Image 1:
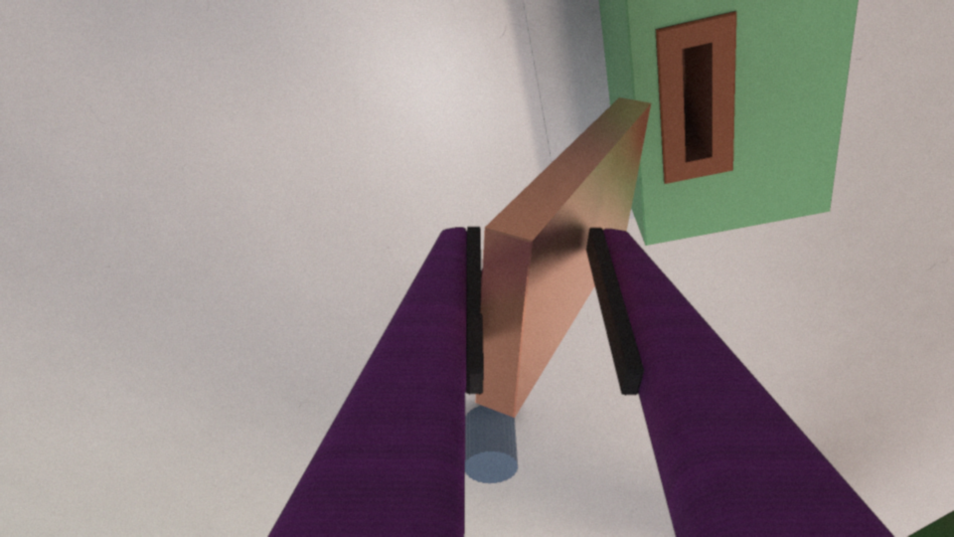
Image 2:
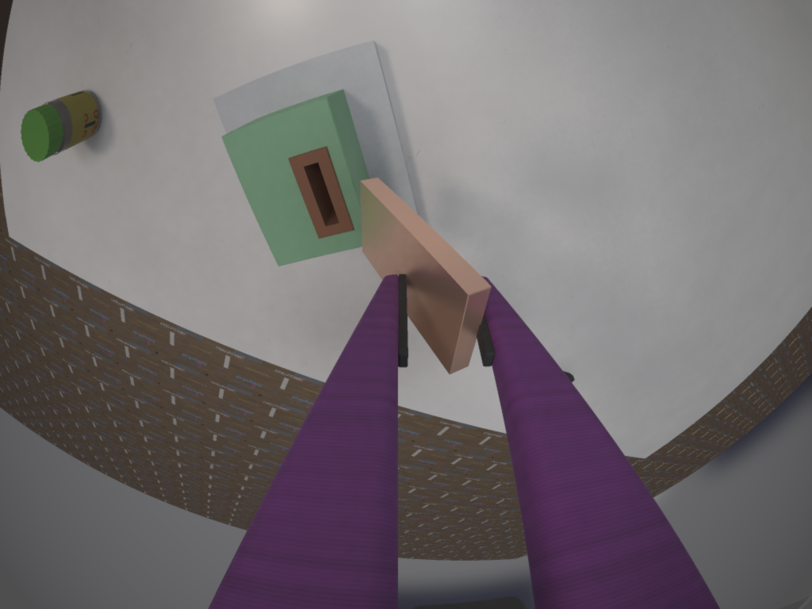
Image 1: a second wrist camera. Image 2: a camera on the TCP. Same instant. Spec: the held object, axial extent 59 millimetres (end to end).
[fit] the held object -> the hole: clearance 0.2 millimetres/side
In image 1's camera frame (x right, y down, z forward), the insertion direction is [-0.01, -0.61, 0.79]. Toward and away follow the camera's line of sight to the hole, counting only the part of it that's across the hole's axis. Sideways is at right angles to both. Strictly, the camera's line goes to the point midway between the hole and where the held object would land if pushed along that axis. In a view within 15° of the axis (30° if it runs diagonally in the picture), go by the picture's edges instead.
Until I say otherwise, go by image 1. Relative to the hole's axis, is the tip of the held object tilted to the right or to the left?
right

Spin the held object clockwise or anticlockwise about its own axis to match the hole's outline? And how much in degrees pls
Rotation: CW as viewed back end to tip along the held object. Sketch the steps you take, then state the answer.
Across its tip, its midline runs from [608, 166] to [638, 172]
Matched to the hole, that would run from [608, 169] to [638, 169]
So it's rolled about 14° clockwise
=> anticlockwise, 14°

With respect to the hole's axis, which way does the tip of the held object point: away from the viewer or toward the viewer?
away

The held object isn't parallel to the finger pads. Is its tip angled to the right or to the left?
right

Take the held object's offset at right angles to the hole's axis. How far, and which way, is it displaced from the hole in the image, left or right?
19.2 mm left

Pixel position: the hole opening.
[698, 106]

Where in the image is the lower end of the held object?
[623, 169]

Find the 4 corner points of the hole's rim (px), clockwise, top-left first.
[681, 48], [712, 42], [712, 157], [685, 162]

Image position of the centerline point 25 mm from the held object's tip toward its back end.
[583, 221]

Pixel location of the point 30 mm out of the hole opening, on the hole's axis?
[742, 170]

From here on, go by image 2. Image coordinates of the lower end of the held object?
[369, 216]

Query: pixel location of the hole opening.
[321, 195]

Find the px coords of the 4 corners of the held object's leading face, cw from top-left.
[359, 180], [377, 177], [377, 247], [362, 251]

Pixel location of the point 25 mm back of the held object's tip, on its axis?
[402, 255]

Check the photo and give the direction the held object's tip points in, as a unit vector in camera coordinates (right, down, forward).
[-0.46, -0.62, 0.63]

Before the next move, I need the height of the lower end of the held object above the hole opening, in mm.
26.2 mm

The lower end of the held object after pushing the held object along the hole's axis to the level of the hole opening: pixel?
[374, 189]

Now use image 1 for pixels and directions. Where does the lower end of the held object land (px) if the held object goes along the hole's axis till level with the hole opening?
[601, 113]
